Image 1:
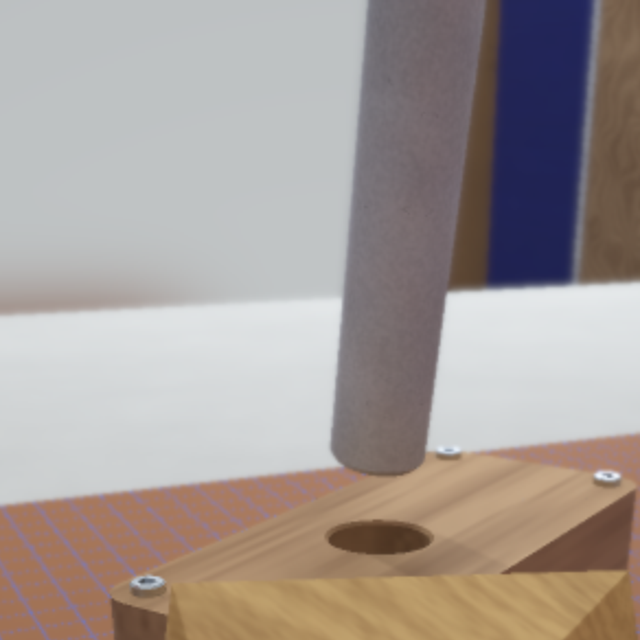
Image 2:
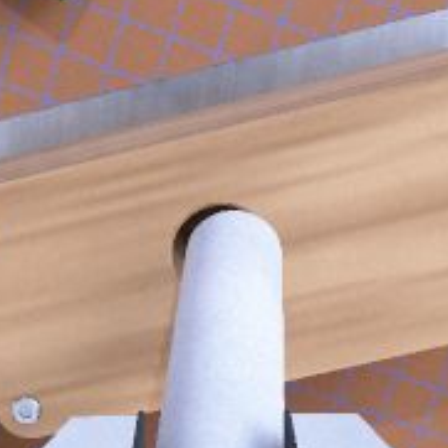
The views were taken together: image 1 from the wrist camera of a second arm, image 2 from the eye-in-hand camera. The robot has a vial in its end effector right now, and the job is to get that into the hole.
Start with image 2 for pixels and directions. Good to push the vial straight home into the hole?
Not yet. Tilt the vial's tail end 3 degrees right and 10 degrees toward the top of the picture, pivoting on its tip. Move the vial 1.9 mm left and 2.6 mm toward the bottom of the picture. Then push it straight in.
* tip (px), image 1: [376, 457]
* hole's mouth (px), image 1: [379, 536]
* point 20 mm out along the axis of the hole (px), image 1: [380, 407]
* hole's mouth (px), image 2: [220, 255]
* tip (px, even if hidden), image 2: [234, 253]
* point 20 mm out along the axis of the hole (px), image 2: [222, 282]
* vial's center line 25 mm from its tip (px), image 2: [229, 321]
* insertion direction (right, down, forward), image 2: [0.01, -0.36, 0.93]
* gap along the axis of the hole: 11.6 mm
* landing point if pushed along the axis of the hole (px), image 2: [232, 239]
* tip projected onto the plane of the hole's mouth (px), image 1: [376, 530]
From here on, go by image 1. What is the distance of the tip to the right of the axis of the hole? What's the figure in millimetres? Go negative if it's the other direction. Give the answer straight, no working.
-0.5
